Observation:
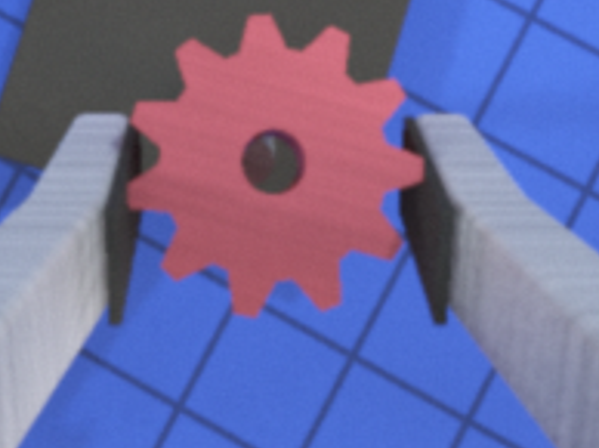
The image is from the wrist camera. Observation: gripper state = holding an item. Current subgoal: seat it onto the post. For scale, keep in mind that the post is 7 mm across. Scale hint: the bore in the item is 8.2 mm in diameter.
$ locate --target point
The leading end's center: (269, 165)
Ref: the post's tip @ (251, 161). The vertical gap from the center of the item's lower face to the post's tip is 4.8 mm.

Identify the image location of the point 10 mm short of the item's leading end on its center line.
(271, 163)

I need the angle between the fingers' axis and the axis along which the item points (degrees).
29

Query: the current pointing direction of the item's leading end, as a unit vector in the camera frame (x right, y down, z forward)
[0.00, 0.22, 0.98]

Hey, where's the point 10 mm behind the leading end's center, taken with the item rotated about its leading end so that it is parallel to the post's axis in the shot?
(268, 175)

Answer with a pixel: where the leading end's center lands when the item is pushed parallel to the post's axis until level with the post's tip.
(269, 161)

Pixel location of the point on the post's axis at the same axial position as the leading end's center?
(250, 165)

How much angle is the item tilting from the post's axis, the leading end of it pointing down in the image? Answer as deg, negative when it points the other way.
+9

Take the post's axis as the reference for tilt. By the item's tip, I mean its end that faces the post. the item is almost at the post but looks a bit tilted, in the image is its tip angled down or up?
its tip is angled down.
